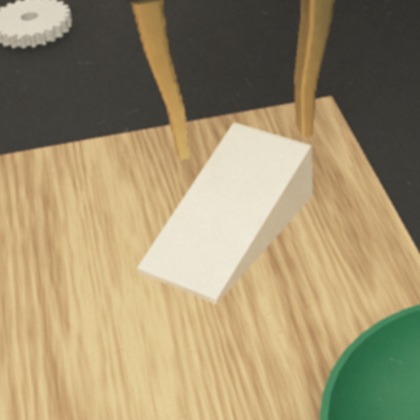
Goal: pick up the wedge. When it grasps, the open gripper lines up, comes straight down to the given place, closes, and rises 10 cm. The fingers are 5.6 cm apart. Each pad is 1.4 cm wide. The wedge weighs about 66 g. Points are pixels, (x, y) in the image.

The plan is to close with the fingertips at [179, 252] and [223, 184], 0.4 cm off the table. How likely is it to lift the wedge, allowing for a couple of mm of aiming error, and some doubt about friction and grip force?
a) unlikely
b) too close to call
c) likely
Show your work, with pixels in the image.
Way in: a finger hits the wedge at [235, 142].
Answer: a
